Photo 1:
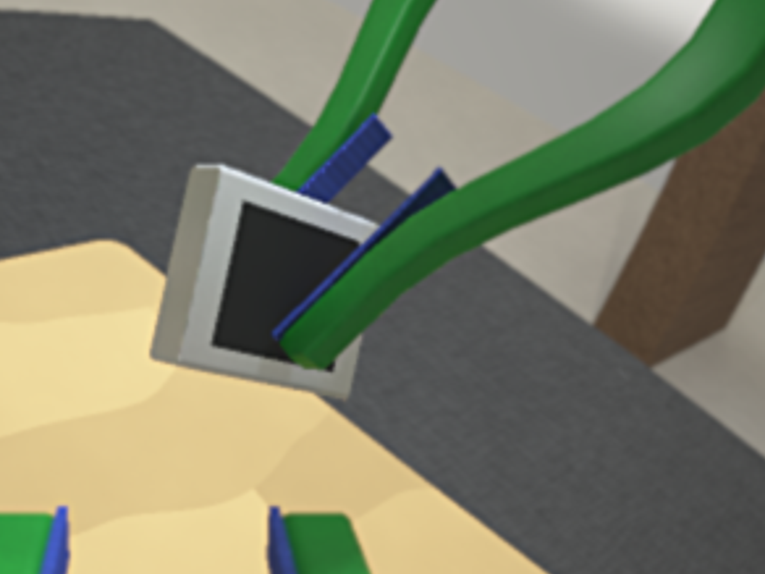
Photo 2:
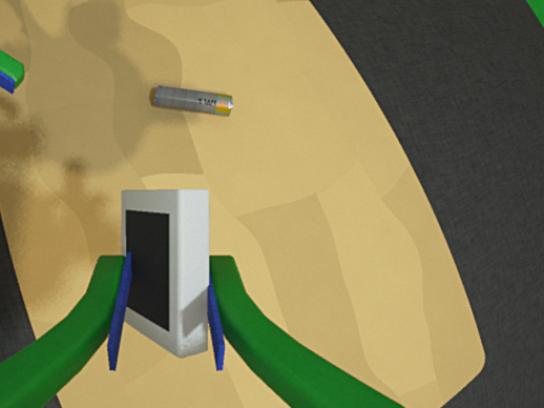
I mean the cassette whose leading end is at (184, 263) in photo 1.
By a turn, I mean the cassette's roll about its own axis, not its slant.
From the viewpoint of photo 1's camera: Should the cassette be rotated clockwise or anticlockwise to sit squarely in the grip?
Clockwise

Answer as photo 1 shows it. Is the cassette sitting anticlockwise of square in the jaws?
Yes
